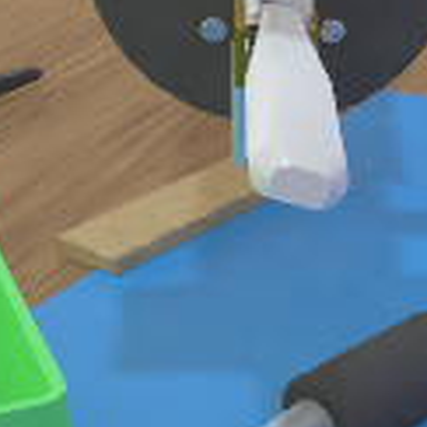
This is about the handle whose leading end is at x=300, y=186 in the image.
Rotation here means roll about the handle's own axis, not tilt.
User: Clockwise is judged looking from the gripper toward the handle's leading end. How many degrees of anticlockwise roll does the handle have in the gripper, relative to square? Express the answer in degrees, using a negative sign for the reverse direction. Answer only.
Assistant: 16.2

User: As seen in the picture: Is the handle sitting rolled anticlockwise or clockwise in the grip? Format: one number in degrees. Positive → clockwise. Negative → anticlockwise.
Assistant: 16.2

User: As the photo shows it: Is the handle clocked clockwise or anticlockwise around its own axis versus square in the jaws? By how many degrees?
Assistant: 16.2 deg clockwise
